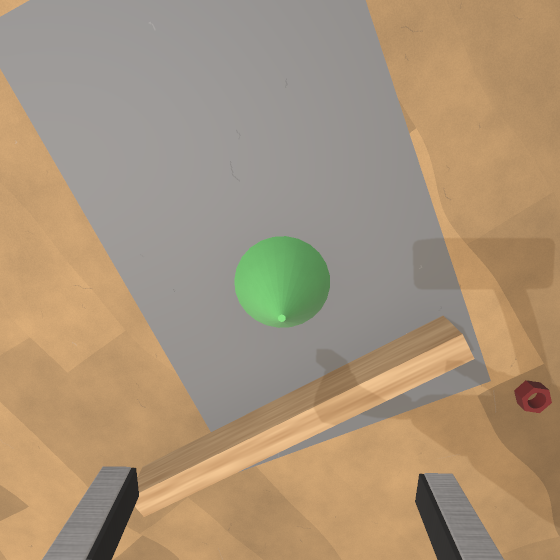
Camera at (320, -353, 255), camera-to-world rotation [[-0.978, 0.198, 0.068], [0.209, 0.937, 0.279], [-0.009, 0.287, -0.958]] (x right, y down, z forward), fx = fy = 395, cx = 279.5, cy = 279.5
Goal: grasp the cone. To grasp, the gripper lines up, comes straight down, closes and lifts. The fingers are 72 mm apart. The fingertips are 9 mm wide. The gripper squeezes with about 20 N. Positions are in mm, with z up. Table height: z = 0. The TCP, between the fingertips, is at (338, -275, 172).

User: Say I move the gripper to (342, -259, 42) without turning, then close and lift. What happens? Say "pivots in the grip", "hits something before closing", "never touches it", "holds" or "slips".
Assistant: never touches it
